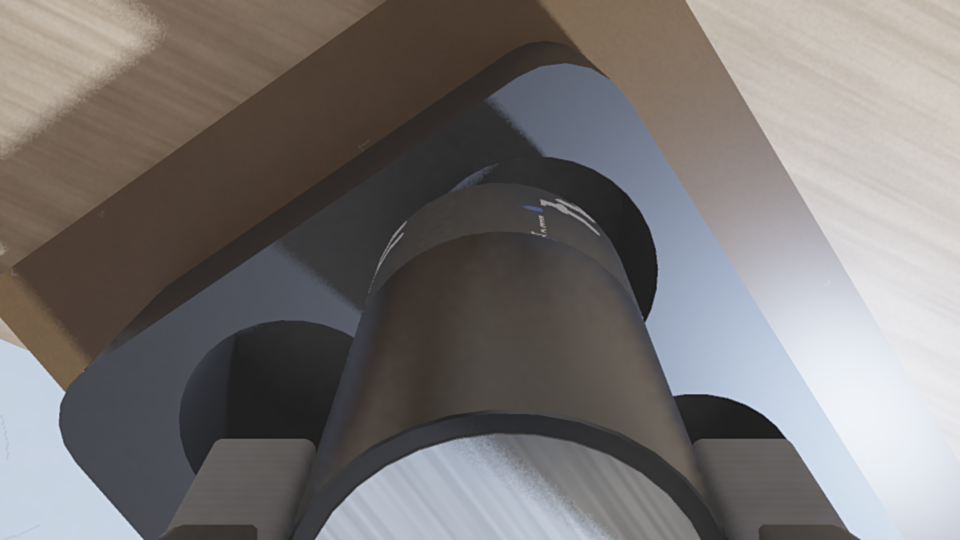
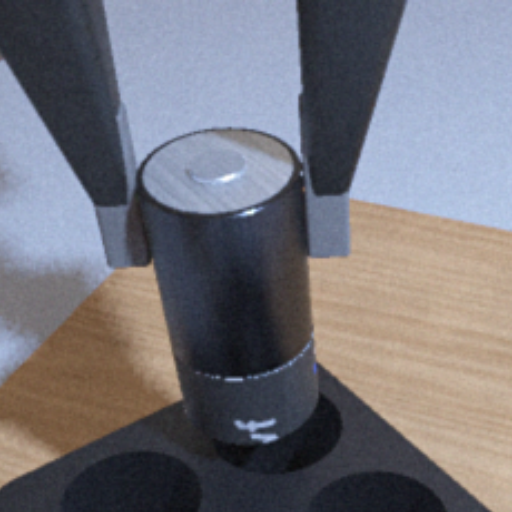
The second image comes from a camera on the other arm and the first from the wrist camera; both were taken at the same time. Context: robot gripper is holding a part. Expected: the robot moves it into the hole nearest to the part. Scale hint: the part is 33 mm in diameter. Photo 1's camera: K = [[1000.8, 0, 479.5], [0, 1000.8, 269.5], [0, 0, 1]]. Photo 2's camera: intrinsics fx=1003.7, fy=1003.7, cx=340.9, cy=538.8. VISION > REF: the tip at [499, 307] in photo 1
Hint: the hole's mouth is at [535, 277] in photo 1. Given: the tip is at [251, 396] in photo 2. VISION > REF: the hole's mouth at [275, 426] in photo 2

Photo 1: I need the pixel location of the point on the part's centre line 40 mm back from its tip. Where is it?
[503, 467]
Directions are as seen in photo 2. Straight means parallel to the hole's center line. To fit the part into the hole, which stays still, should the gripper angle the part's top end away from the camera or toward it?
Angle the top end 2 degrees away from the camera.
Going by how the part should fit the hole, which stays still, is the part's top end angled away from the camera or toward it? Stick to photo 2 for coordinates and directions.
The top end is angled 2 degrees toward the camera.
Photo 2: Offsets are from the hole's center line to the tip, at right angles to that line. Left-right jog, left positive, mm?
-5.2 mm
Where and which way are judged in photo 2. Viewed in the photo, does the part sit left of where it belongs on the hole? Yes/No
Yes
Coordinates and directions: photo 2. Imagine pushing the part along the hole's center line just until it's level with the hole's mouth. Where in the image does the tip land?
[255, 429]
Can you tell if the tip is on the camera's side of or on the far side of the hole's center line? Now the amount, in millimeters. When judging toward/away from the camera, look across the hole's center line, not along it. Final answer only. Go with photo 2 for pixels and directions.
camera's side, 0.1 mm
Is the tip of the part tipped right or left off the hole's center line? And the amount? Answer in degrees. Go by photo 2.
right, 1°
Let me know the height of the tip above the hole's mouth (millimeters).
10.8 mm
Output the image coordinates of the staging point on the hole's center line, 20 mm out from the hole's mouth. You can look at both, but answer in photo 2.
[269, 364]
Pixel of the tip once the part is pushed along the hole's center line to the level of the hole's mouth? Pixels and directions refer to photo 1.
[498, 281]
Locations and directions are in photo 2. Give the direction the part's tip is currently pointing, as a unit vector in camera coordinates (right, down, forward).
[0.04, 0.63, 0.78]
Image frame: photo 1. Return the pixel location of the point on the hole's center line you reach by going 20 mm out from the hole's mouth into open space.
[544, 327]
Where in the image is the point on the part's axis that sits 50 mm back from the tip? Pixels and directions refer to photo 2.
[225, 218]
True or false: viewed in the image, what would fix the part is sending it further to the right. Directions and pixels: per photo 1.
True
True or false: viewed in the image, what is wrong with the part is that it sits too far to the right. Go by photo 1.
False
